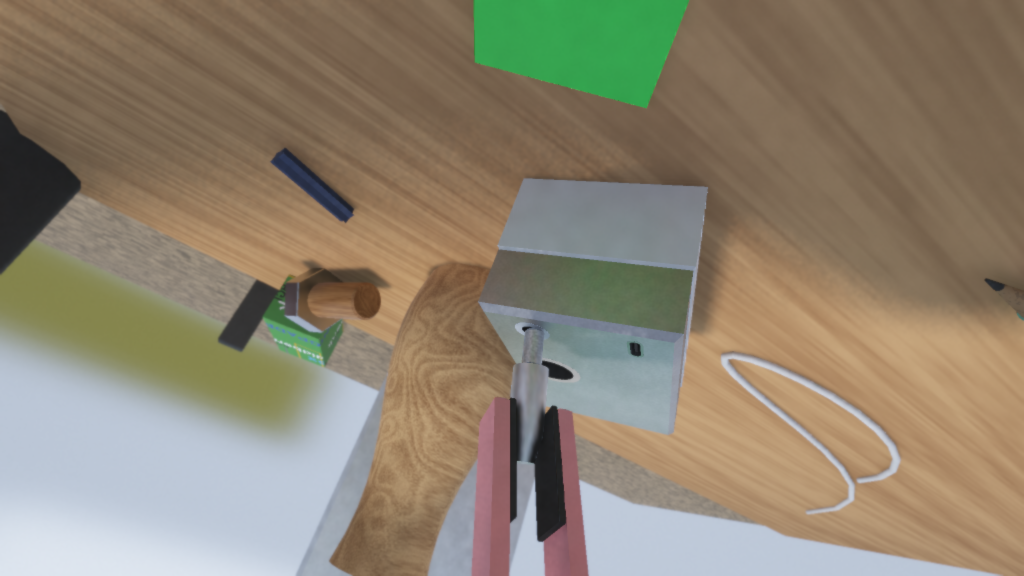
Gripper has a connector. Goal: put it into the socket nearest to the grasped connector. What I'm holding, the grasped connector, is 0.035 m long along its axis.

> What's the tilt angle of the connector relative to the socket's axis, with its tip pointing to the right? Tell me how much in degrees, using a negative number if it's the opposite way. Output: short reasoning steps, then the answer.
Tip at x=534, y=330
30 mm back along its center line: x=523, y=440
If it were straight, that would be at x=501, y=435
The difference has a component of 23.0 px to the right
At about 3.98 px/mm, that's 23.0 / 3.98 = 5.8 mm
Its back end leans asin(5.8 / 30) = 11° that way, so its tip points to the left
So: -11
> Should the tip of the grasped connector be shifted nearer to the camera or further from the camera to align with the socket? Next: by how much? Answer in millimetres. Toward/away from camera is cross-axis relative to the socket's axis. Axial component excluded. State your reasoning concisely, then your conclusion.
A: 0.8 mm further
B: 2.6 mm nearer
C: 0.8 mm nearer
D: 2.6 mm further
Tip at x=534, y=330, socket at x=532, y=331
Gap along the axis ≈ 0.5 mm
Pushed straight in, it lands at x=535, y=328
Its miss has a component of 3.6 px nearer to the camera
Scale that way ≈ 1.37 px/mm
Offset = 3.6 / 1.37 = 2.6 mm
So: D
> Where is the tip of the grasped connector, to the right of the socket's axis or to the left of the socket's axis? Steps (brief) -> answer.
Tip at x=534, y=330, socket at x=532, y=331
Gap along the axis ≈ 0.5 mm
Pushed straight in, it lands at x=535, y=328
Its miss has a component of 2.3 px to the right
Scale that way ≈ 3.53 px/mm
Offset = 2.3 / 3.53 = 0.7 mm
So: right
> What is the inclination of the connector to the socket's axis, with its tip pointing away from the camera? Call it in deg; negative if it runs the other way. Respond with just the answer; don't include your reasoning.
-2
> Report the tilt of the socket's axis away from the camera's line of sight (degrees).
67
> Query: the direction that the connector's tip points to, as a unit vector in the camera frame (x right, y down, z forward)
[0.11, -0.90, 0.43]
